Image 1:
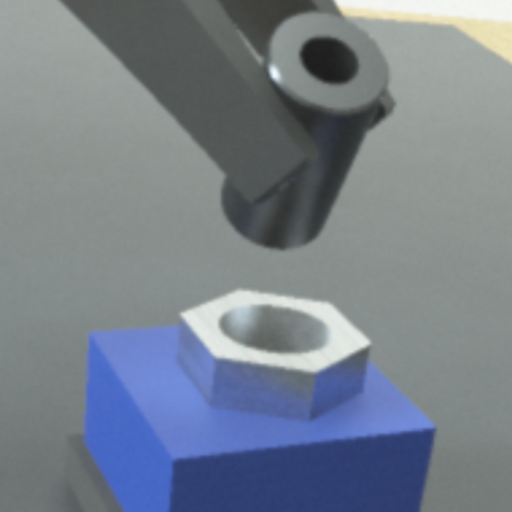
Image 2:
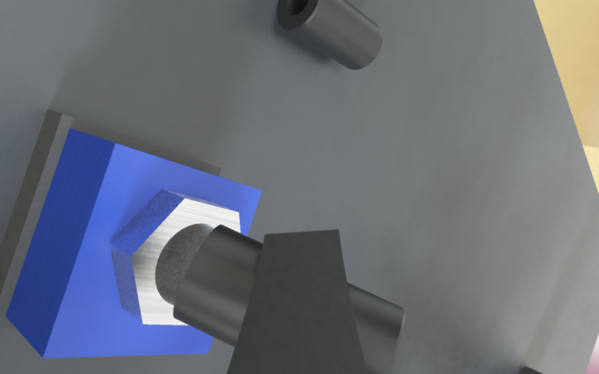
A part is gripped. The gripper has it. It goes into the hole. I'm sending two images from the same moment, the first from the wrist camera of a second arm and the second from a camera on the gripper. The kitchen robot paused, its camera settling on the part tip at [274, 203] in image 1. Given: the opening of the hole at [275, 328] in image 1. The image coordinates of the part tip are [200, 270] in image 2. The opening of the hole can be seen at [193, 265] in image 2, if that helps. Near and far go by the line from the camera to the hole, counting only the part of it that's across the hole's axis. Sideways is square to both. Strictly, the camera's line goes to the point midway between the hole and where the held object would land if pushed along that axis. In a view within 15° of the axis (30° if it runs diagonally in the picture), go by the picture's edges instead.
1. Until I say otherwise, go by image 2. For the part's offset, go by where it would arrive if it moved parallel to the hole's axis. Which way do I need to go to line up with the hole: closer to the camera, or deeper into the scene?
Deeper into the scene.
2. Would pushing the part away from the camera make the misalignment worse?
No
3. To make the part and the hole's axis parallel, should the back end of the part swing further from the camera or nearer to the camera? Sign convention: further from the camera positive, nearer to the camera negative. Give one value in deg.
-35
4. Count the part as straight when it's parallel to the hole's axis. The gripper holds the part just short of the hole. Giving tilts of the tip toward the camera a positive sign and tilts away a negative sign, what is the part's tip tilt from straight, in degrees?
+35°
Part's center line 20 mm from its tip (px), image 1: [296, 146]
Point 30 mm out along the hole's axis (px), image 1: [292, 193]
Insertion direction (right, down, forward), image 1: [-0.14, 0.87, 0.48]
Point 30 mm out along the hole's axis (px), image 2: [265, 304]
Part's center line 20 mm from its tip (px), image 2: [278, 307]
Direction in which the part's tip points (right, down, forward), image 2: [-0.91, -0.40, 0.11]
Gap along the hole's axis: 0.0218 m
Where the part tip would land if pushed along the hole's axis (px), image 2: [150, 243]
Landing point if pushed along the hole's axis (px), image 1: [263, 296]
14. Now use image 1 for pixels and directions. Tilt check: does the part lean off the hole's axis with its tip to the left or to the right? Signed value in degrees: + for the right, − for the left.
-9
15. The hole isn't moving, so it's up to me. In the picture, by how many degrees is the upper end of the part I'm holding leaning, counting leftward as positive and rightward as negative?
-9°
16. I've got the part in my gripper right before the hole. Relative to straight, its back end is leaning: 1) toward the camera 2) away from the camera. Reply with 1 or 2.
1
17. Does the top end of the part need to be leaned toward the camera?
No
